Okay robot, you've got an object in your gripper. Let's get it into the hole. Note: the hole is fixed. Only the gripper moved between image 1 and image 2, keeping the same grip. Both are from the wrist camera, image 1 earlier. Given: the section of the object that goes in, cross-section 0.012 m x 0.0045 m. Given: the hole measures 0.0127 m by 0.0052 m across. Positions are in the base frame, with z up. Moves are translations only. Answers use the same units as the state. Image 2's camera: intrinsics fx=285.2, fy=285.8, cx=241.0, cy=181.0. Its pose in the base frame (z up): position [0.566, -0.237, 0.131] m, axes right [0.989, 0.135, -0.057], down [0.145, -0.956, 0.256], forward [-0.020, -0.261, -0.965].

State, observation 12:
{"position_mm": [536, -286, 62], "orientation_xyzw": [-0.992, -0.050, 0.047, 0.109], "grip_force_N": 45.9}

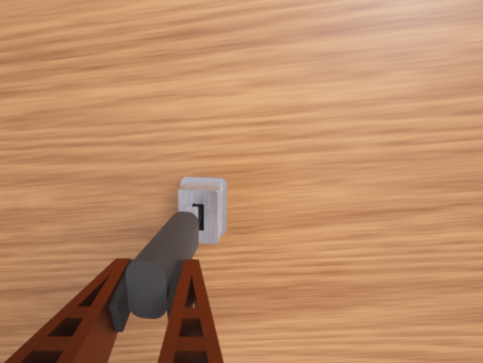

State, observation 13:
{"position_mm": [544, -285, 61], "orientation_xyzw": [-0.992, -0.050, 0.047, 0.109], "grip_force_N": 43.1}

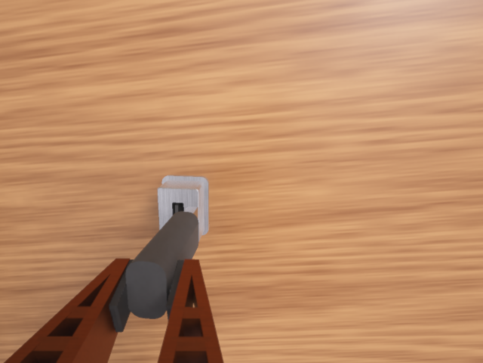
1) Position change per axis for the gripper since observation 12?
[8, 1, -1]
